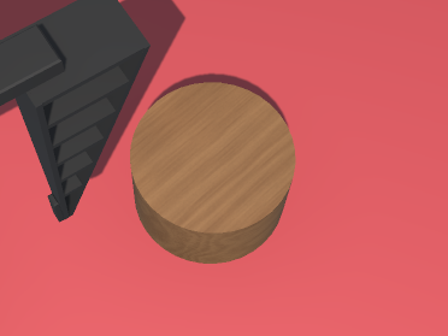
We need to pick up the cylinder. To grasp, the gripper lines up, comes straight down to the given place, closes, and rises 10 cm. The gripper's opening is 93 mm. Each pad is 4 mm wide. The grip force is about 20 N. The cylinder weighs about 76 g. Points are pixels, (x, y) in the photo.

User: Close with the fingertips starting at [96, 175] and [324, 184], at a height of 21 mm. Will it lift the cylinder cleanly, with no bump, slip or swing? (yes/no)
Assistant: yes
